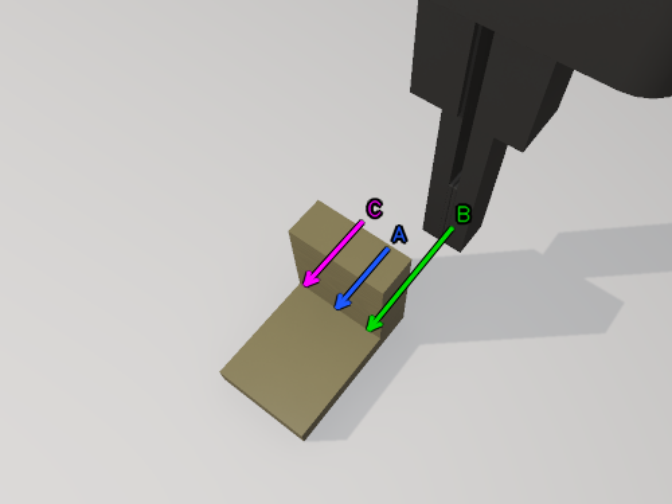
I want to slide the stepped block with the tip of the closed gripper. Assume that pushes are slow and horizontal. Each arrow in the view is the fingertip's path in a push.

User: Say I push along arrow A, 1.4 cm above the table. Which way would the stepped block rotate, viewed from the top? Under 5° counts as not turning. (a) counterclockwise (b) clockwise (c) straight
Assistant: c
